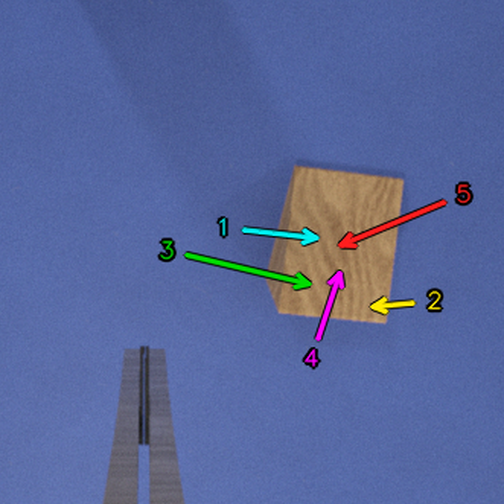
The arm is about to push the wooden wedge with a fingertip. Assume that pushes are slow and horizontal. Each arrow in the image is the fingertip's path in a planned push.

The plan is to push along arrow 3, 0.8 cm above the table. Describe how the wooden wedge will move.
It slides, and turns counterclockwise by about 25° (seen from above).
